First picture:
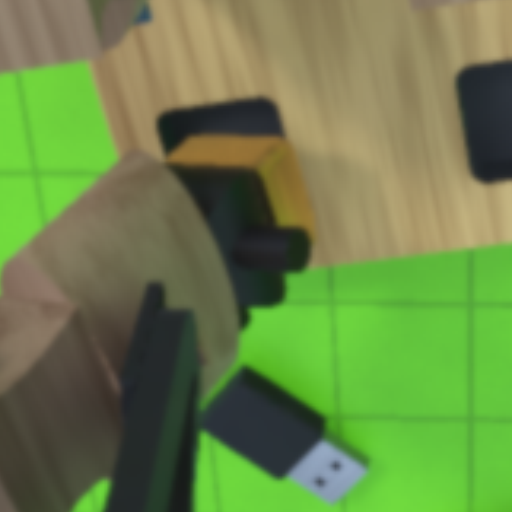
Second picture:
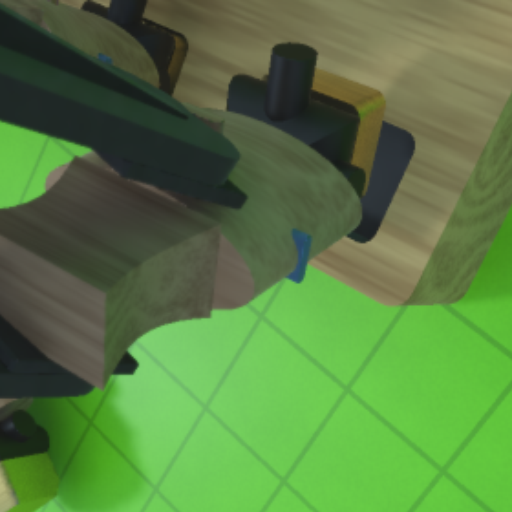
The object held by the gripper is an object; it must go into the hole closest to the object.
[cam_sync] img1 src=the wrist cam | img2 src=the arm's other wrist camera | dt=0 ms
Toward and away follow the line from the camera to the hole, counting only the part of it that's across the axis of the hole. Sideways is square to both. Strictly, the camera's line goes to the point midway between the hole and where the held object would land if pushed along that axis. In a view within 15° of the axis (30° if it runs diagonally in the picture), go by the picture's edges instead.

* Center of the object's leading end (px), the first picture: [263, 179]
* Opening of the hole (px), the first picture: [228, 161]
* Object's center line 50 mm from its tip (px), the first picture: [68, 381]
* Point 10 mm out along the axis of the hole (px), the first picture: [217, 189]
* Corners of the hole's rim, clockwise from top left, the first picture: [150, 111], [275, 93], [303, 209], [184, 225]
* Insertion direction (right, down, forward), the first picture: [0.05, -0.55, 0.84]
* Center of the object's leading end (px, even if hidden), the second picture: [338, 124]
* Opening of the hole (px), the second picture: [347, 171]
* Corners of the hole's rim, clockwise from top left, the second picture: [326, 95], [421, 136], [369, 248], [281, 203]
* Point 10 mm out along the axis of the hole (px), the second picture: [319, 166]
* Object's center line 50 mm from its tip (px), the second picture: [140, 237]
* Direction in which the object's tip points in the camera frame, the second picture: [0.65, -0.50, 0.58]
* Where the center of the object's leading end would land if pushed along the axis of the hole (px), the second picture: [364, 132]
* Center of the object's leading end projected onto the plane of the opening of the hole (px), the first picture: [271, 154]
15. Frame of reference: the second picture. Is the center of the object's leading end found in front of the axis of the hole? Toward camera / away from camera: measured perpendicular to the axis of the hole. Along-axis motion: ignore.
Yes
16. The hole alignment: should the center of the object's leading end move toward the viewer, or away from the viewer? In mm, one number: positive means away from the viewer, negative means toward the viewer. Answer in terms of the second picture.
1.0
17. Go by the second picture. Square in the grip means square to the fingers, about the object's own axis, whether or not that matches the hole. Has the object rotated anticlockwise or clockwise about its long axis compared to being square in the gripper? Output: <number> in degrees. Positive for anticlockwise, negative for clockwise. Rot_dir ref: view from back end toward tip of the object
15
